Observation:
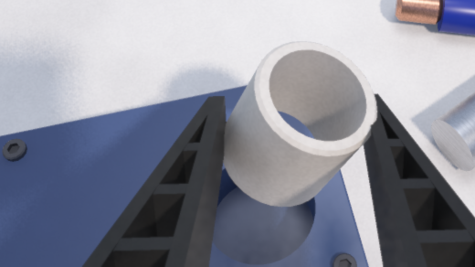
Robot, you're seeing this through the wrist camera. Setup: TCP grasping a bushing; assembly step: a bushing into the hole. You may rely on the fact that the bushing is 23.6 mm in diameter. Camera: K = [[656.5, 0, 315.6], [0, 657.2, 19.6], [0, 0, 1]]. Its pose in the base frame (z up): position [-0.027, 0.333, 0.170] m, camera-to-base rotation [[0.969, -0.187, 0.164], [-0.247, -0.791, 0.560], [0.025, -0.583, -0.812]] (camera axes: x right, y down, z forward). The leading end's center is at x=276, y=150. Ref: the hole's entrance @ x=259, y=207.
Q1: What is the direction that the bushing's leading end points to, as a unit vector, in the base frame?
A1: [-0.35, 0.03, -0.94]

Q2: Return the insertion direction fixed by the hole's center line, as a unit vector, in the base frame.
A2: [0.00, 0.00, -1.00]

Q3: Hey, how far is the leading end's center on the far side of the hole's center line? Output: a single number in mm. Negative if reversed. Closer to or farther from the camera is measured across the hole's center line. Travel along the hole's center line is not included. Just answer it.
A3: 0.8

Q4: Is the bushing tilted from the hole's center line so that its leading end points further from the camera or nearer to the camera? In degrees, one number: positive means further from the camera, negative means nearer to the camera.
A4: -1

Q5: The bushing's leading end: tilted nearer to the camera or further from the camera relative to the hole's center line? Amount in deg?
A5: 1° nearer

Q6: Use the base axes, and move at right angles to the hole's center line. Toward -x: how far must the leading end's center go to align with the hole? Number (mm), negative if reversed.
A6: 4.9

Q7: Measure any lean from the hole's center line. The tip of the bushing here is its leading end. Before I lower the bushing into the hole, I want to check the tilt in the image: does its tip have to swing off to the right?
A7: Yes

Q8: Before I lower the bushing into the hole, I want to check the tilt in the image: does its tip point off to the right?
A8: No

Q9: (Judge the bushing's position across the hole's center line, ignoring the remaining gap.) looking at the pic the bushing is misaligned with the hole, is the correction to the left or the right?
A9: to the left

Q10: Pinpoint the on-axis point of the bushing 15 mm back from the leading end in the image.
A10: x=303, y=115

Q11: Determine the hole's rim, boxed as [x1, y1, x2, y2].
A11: [203, 155, 315, 264]

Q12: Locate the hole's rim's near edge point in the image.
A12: x=264, y=264

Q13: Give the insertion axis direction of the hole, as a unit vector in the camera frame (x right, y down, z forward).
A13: [-0.03, 0.58, 0.81]

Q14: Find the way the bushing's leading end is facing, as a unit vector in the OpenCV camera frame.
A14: [-0.37, 0.59, 0.72]

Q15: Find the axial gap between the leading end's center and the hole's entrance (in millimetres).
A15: 28.8

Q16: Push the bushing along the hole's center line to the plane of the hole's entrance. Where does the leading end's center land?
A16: x=279, y=201
